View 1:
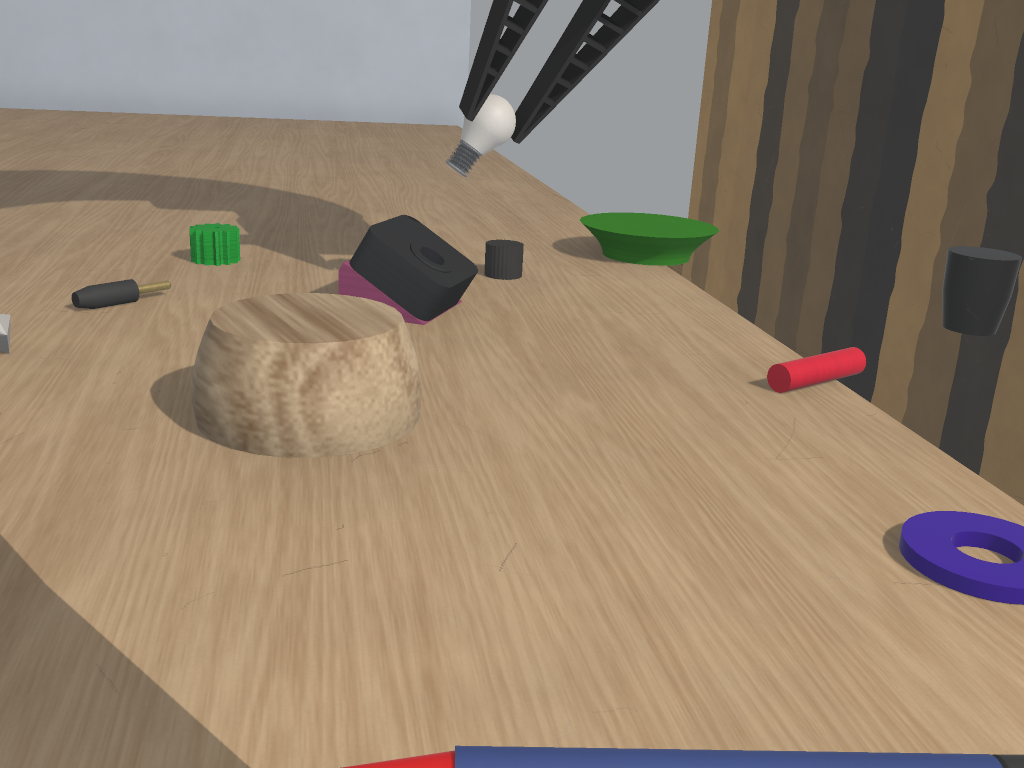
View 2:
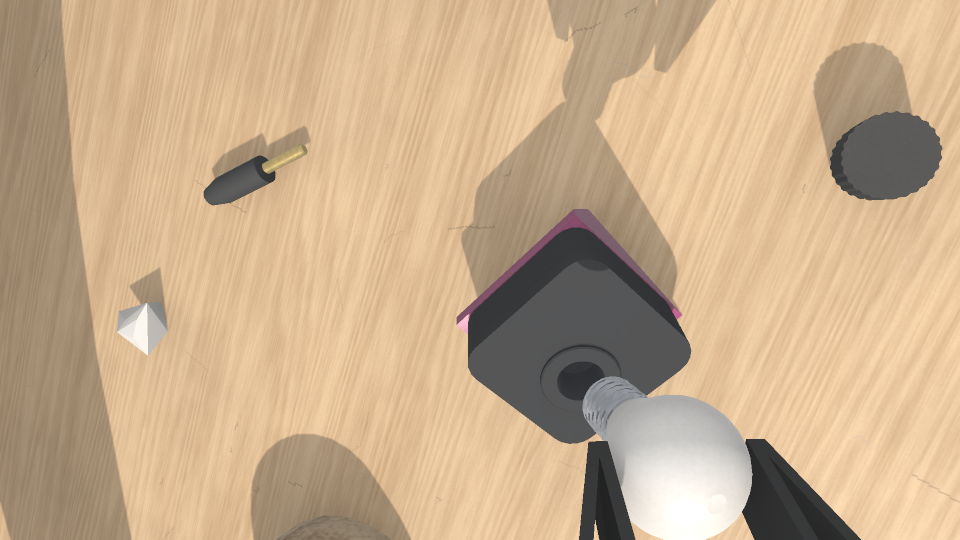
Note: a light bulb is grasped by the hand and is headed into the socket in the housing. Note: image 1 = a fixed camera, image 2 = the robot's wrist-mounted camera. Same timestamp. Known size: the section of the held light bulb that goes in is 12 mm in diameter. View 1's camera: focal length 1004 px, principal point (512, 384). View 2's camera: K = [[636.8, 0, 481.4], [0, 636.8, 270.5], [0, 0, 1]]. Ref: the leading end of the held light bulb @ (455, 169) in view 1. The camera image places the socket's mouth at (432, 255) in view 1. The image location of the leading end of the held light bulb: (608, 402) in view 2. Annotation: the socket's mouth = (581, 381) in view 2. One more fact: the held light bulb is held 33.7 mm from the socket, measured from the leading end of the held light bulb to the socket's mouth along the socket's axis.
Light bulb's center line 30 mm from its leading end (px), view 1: (495, 113)
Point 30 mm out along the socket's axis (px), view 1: (466, 200)
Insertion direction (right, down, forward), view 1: [-0.53, 0.74, 0.42]
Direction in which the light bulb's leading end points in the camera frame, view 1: [-0.58, 0.81, 0.08]
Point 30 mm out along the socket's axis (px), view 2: (601, 464)
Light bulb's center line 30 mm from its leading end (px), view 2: (689, 478)
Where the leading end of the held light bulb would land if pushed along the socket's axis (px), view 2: (582, 315)
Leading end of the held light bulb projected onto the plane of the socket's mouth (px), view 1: (418, 230)

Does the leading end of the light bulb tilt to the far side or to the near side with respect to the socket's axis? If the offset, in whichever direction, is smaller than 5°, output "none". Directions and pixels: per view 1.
Near side

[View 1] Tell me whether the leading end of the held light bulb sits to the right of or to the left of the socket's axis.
Left

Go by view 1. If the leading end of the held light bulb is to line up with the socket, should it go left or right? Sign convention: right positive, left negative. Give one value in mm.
11.2

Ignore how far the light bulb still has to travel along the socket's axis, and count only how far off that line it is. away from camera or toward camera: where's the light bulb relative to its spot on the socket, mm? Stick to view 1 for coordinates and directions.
away from camera, 17.3 mm

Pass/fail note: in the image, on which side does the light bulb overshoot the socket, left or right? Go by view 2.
Right

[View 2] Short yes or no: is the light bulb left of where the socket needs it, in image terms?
No

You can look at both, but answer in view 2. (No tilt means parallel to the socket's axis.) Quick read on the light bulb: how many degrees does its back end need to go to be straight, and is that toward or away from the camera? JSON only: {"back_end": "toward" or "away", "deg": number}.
{"back_end": "away", "deg": 11.6}

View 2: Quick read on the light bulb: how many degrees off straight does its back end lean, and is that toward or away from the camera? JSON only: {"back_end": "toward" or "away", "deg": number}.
{"back_end": "toward", "deg": 11.6}
